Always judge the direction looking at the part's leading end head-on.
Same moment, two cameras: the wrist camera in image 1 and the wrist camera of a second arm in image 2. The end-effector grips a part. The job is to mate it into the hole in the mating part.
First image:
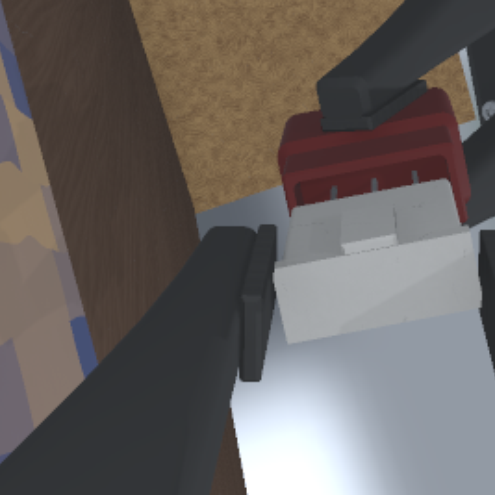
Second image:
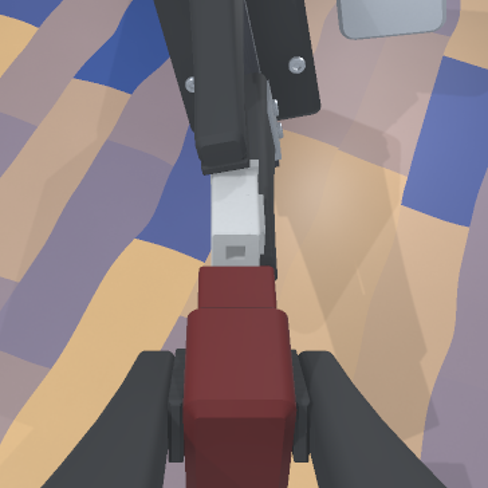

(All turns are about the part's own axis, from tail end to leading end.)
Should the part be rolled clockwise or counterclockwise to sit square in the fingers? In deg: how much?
12.7 deg counterclockwise
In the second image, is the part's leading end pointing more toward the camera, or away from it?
Toward
